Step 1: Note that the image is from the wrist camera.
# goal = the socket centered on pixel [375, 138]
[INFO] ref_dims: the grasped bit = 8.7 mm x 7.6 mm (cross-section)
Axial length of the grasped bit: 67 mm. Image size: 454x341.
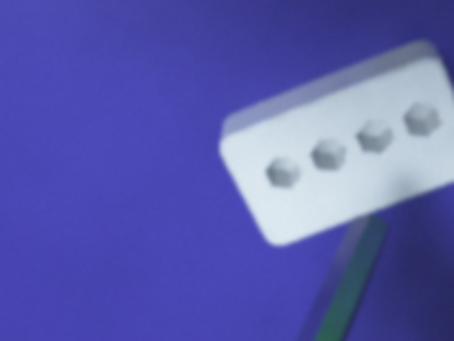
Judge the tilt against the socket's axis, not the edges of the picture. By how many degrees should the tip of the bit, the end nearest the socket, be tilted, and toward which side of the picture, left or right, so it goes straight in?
20° to the left
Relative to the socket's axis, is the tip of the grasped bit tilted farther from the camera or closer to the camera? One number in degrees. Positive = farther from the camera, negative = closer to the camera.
-5
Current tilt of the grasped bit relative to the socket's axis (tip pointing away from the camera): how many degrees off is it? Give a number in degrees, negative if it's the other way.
-5
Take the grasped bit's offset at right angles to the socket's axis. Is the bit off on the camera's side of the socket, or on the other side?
the other side
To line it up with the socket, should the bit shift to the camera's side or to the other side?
the camera's side
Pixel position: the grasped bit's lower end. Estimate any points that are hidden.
x=371, y=227
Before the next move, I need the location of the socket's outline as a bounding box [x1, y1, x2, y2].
[357, 122, 393, 154]
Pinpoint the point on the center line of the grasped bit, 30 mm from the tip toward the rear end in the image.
x=329, y=322
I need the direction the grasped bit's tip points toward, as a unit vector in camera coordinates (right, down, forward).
[0.31, -0.66, 0.68]
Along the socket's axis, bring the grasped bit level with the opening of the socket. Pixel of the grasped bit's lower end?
x=360, y=152
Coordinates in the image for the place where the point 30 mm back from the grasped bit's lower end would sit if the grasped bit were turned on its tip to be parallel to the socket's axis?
x=382, y=309
